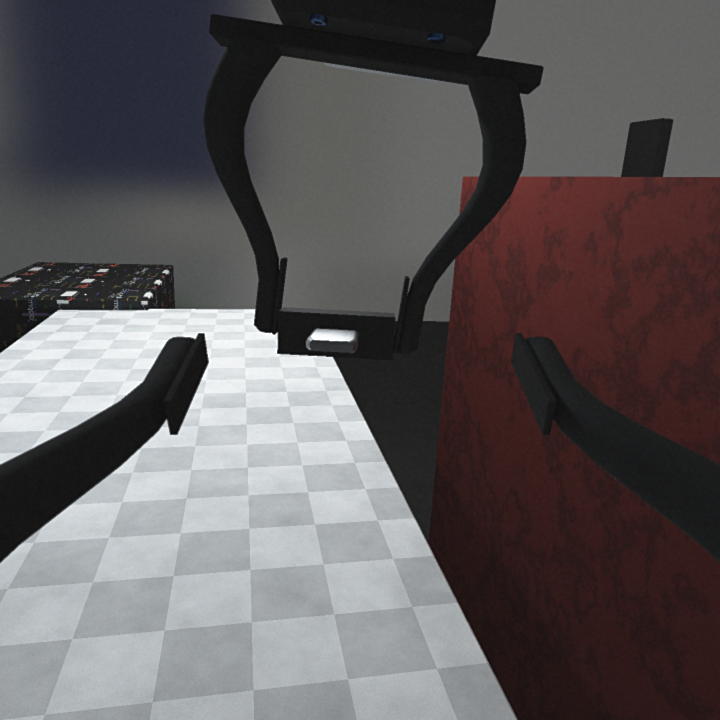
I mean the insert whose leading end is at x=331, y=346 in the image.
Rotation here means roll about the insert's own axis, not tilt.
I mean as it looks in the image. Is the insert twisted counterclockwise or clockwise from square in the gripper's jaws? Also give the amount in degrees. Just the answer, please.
Counterclockwise, 6°
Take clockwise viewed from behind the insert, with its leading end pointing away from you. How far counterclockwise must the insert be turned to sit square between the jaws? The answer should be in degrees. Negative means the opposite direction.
6
